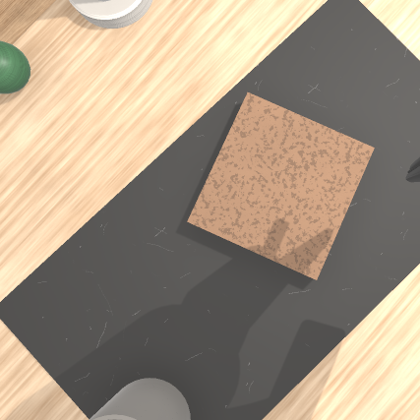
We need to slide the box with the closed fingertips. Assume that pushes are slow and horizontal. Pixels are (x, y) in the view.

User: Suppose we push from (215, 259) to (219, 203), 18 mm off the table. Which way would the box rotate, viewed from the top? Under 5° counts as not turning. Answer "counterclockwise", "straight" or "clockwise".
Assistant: clockwise

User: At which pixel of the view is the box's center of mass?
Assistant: (281, 185)

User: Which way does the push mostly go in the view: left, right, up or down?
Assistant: up
